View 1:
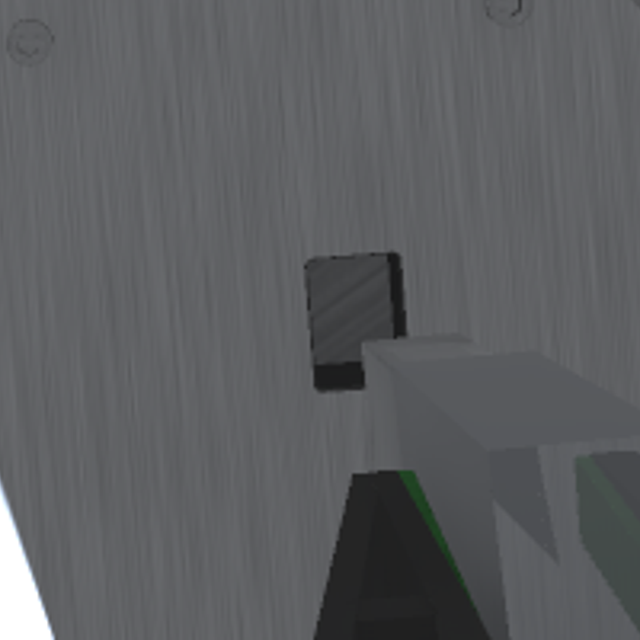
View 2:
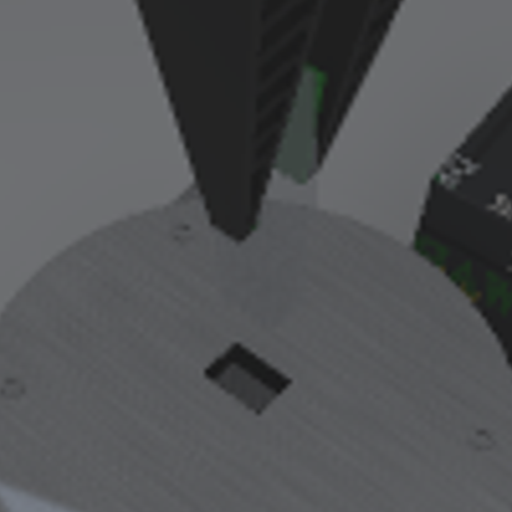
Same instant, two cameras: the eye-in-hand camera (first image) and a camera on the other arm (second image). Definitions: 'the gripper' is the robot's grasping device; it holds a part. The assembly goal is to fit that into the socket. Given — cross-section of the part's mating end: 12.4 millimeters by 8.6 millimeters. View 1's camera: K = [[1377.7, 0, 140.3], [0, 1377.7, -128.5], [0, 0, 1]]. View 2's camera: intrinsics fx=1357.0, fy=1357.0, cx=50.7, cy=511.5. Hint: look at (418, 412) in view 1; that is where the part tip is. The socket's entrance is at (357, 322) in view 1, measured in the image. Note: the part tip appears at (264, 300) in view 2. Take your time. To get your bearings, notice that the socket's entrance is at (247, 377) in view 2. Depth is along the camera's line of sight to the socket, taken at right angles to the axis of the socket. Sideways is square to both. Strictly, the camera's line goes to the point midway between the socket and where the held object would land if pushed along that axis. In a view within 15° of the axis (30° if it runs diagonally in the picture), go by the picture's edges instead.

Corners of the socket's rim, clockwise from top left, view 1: (307, 261), (398, 254), (408, 382), (317, 390)
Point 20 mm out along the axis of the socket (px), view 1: (395, 402)
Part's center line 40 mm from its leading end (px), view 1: (570, 562)
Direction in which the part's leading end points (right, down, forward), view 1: [-0.01, 0.18, 0.98]
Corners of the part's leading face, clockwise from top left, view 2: (221, 300), (252, 272), (307, 300), (276, 329)
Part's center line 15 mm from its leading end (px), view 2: (259, 234)
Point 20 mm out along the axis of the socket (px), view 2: (256, 312)
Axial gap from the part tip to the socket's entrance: 22.1 mm
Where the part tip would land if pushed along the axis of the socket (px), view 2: (253, 372)
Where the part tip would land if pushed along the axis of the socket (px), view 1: (372, 322)

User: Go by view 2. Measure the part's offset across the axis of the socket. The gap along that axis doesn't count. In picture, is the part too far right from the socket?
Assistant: Yes

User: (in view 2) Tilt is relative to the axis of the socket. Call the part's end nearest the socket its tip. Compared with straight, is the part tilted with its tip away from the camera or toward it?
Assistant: It's tilted with its tip toward the camera.

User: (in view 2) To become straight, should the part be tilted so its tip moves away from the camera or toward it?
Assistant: It should be tilted so its tip moves away from the camera.

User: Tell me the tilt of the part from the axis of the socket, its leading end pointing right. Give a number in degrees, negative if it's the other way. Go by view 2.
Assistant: 8.6

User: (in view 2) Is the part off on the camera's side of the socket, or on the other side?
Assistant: the other side
